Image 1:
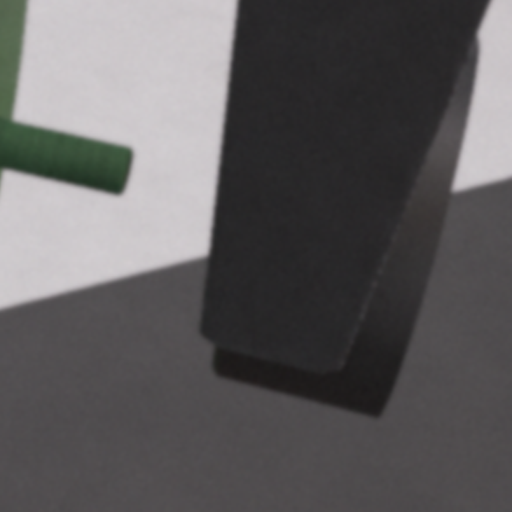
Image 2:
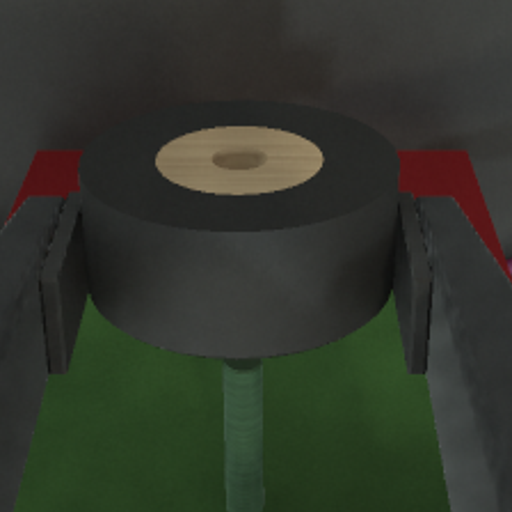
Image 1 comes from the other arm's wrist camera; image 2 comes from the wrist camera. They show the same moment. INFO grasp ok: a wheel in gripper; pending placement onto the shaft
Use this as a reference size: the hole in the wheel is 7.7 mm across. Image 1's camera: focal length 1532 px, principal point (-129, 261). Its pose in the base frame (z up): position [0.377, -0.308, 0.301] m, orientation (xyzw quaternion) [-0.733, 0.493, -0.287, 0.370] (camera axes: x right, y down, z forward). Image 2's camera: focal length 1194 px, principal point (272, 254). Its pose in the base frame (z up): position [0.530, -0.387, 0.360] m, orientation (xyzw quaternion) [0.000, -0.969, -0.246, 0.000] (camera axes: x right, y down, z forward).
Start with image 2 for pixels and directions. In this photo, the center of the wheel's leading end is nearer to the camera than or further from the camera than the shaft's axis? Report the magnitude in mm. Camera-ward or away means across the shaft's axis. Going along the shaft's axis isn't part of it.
1.4 mm nearer
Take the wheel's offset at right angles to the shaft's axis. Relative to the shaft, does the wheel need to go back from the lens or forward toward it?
Back from the lens, 1.4 mm.
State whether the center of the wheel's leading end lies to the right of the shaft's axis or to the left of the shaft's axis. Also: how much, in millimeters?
0.1 mm left
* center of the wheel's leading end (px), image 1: (257, 191)
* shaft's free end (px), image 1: (128, 172)
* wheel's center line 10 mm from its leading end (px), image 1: (345, 211)
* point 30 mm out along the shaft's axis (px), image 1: (388, 232)
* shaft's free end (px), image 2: (242, 360)
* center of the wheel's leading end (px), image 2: (241, 278)
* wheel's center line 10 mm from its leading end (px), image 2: (240, 216)
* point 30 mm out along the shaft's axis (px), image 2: (240, 178)
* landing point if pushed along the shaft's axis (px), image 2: (242, 365)
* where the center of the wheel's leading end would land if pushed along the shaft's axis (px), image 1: (130, 162)
